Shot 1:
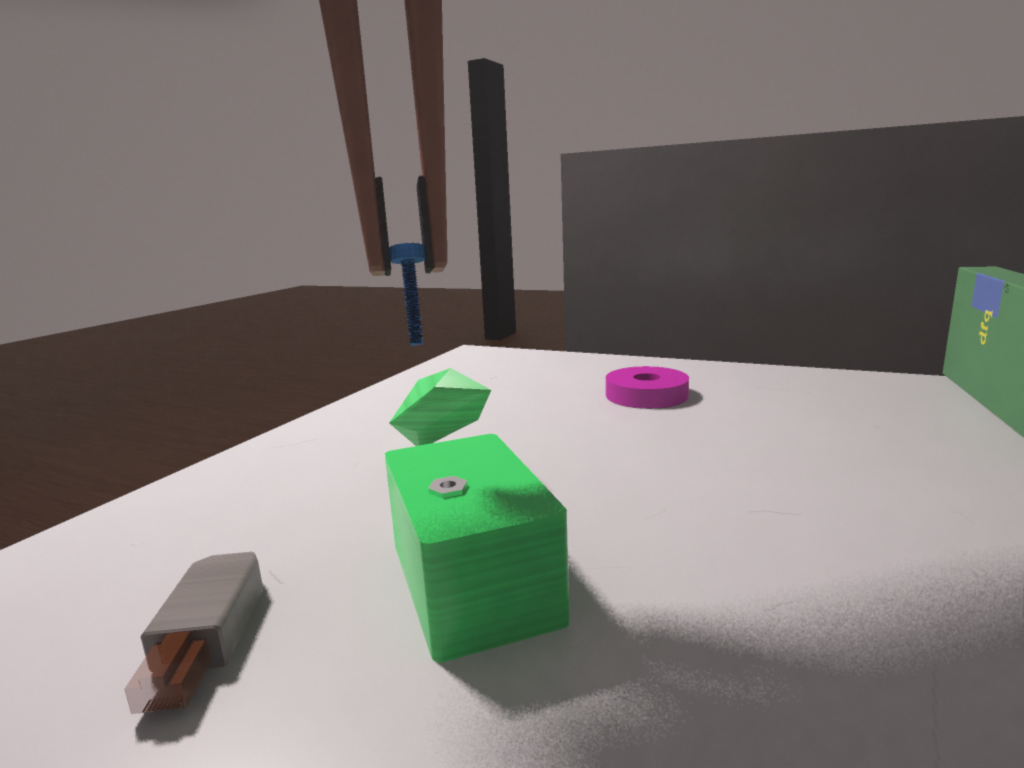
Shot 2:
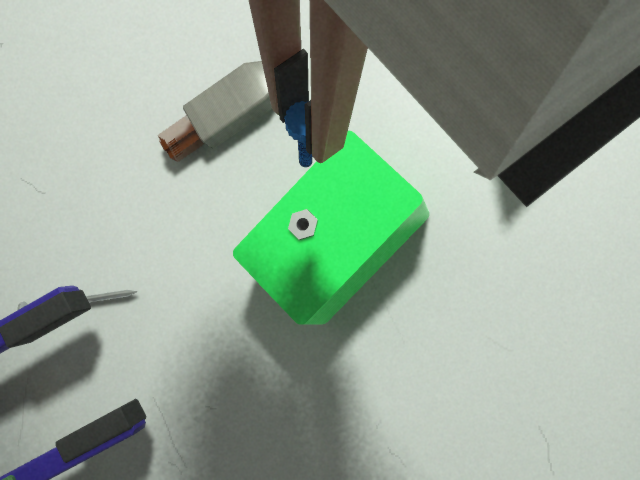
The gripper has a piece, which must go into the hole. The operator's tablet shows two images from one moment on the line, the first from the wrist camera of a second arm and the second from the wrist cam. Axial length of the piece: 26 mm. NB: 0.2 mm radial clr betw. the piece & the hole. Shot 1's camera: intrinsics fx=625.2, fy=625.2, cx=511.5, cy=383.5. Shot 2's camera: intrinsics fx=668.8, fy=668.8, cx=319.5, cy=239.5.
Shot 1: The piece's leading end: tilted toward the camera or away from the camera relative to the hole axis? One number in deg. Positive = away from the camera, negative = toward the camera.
-17

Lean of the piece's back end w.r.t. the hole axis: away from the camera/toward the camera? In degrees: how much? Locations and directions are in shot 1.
away, 17°

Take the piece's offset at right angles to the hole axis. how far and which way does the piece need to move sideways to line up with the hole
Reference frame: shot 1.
5.0 mm right

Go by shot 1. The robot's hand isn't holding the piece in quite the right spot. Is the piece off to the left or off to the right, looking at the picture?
It's off to the left.

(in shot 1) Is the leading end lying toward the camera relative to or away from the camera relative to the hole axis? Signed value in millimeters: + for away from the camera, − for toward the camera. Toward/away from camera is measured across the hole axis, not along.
+15.5

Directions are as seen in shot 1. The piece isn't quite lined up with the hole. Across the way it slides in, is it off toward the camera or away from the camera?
away
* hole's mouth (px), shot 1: [447, 484]
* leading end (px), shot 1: [416, 344]
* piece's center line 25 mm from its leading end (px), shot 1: [407, 252]
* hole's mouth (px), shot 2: [302, 224]
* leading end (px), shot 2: [305, 161]
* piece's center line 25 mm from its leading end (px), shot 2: [304, 121]
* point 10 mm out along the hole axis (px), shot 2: [294, 219]
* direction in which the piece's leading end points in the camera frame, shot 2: [-0.01, 0.29, 0.96]
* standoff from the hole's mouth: 34.7 mm
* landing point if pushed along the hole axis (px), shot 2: [331, 185]
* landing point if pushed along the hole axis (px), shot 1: [427, 463]
